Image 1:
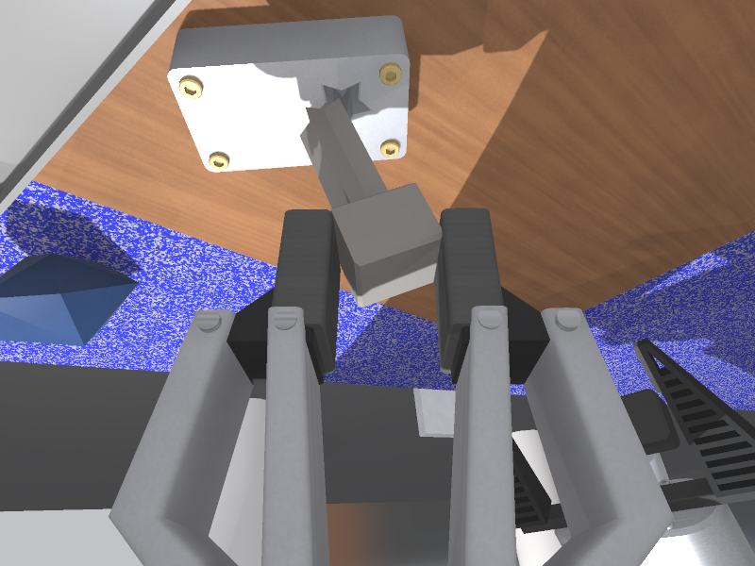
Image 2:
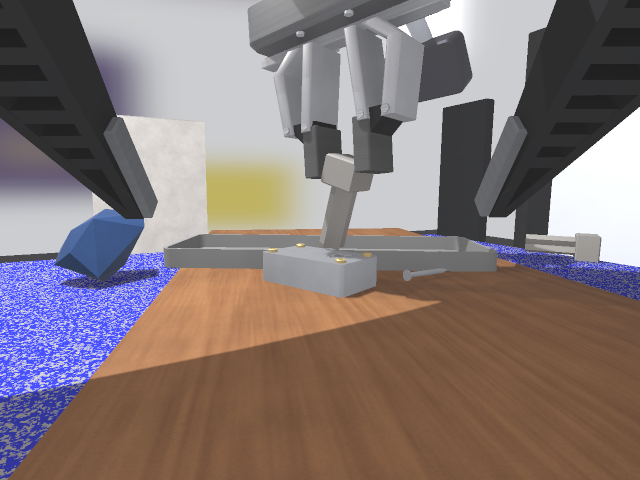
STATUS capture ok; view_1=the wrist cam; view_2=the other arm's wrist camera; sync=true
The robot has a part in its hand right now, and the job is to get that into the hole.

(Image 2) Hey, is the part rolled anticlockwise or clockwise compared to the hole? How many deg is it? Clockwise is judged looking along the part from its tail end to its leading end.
0°

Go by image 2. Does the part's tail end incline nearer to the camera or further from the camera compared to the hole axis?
nearer

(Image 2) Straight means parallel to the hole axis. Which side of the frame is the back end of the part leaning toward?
Right

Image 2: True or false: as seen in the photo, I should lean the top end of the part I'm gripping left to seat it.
True

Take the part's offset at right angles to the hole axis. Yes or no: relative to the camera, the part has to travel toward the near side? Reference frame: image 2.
Yes
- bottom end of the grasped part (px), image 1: [324, 121]
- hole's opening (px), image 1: [343, 105]
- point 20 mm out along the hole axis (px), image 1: [346, 152]
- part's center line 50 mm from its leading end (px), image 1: [389, 254]
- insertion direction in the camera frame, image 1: [-0.08, -0.84, 0.54]
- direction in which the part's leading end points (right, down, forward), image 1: [-0.37, -0.80, 0.47]
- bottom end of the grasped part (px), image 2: [331, 245]
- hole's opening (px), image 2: [338, 255]
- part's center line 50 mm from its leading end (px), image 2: [349, 168]
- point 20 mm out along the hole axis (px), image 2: [339, 223]
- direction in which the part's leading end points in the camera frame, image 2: [-0.20, 0.92, 0.35]
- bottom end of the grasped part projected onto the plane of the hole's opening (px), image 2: [331, 254]
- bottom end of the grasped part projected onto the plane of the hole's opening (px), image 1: [324, 108]
